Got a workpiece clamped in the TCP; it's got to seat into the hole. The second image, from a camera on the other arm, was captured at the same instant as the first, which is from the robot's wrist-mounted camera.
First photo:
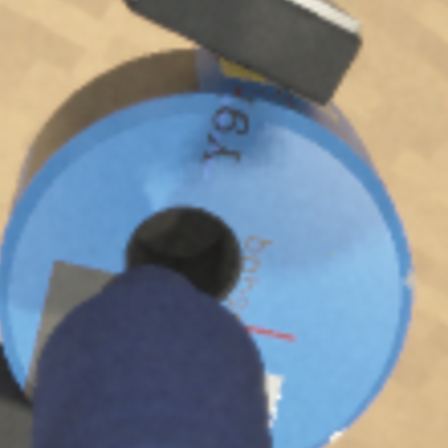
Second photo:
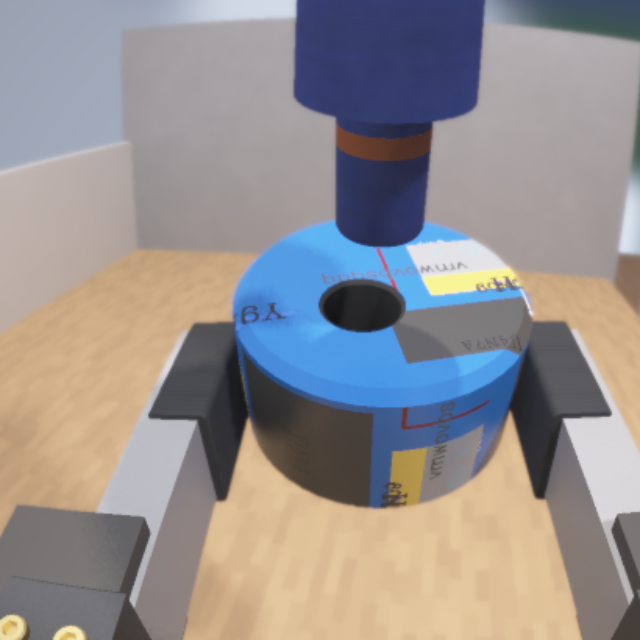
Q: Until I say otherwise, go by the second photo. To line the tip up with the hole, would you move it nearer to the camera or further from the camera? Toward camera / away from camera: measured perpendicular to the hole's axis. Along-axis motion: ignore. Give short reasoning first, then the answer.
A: The second photo: tip at (379, 225), hole at (362, 304)
The first photo: tip at (148, 316), hole at (183, 262)
Let g be the gap along the axis, d the offset away from the second photo's camera, and s the offset to the right in the second photo
s ≈ 2.3 mm
In the second photo it looks 12.0 mm out along the axis: 0.79 g + 0.61 d - 0.01 s = 12.0
In the first photo it looks -4.6 mm across the axis (right is positive): 0.84 d - 0.54 s = -4.6
Solving: g = 18.3 mm, d = -4.0 mm
=> further
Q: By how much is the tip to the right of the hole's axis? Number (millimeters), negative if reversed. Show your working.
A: Tip at (379, 225), hole at (362, 304)
Gap along the axis ≈ 18.3 mm
Pushed straight in, it lands at (375, 318)
Its miss has a component of 13.5 px to the right
Scale that way ≈ 5.81 px/mm
Offset = 13.5 / 5.81 = 2.3 mm
=> +2.3
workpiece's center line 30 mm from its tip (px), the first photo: (151, 427)
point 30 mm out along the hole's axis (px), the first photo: (190, 353)
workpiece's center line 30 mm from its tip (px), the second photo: (389, 28)
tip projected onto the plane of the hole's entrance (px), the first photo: (147, 263)
